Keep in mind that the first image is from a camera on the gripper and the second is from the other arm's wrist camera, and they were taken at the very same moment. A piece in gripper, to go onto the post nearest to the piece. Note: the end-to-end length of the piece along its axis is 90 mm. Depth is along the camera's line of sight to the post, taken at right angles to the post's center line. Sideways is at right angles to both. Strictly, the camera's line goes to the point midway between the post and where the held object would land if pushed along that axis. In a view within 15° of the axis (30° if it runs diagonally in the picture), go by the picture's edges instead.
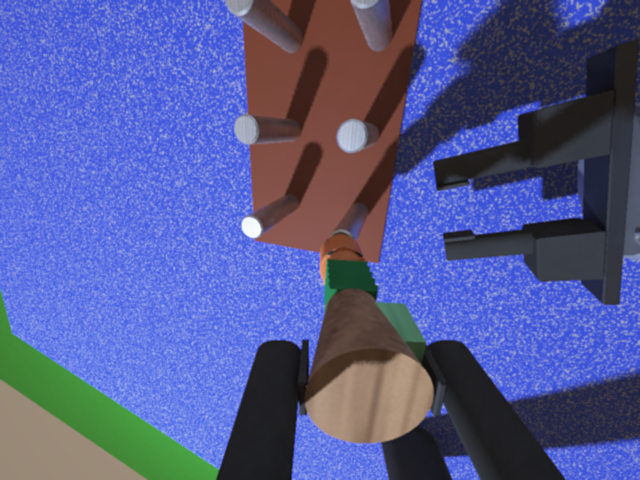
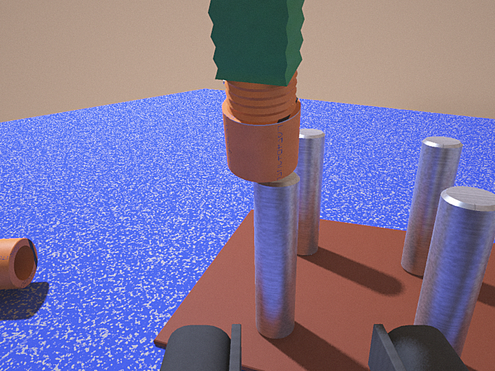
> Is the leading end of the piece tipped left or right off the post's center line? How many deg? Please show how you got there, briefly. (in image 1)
Leading end at (340, 253)
50 mm back along its center line: (349, 303)
If it were straight, that would be at (312, 306)
The difference has a component of 31.1 px right
At about 2.6 px/mm, that's 31.1 / 2.6 = 12.0 mm
Its back end leans asin(12.0 / 50) = 14° that way, so its leading end points left
=> 14 deg left
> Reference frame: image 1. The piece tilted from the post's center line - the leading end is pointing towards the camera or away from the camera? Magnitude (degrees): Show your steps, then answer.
Leading end at (340, 253)
50 mm back along its center line: (349, 303)
If it were straight, that would be at (312, 306)
The difference has a component of 17.5 px towards the camera
At about 2.04 px/mm, that's 17.5 / 2.04 = 8.6 mm
Its back end leans asin(8.6 / 50) = 10° that way, so its leading end points away from the camera
=> 10 deg away
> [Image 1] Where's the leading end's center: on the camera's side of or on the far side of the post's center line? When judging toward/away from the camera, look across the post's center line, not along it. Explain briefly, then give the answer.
Image 1: leading end at (340, 253), post at (341, 242)
Image 2: leading end at (262, 160), post at (276, 174)
Let g be the gap along the axis, d the offset away from image 1's camera, and s the offset to the right in image 1
s ≈ 2.4 mm
In image 1 it looks 5.7 mm out along the axis: 0.44 g + 0.9 d - 0.02 s = 5.7
In image 2 it looks 4.6 mm out along the axis: 0.93 g + 0.21 d - 0.29 s = 4.6
Solving: g = 4.8 mm, d = 4.0 mm
=> Far side
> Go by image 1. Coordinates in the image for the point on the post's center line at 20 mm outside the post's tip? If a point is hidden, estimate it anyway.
(332, 257)
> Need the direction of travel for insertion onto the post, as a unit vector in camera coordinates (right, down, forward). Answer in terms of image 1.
[0.29, -0.37, 0.88]
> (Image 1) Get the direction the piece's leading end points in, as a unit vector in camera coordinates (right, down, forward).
[0.00, -0.33, 0.94]
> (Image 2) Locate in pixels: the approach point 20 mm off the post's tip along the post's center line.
(277, 114)
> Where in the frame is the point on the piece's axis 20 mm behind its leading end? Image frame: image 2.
(261, 105)
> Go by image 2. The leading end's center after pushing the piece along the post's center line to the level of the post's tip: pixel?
(262, 174)
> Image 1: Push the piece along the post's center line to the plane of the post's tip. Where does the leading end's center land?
(341, 250)
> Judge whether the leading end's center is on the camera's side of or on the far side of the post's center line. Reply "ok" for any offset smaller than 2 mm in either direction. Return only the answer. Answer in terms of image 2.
ok
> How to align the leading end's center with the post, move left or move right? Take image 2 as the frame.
Right
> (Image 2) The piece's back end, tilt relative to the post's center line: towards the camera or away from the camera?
Towards
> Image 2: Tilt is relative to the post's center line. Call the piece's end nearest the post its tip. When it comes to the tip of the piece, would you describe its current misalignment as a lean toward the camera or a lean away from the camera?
Away
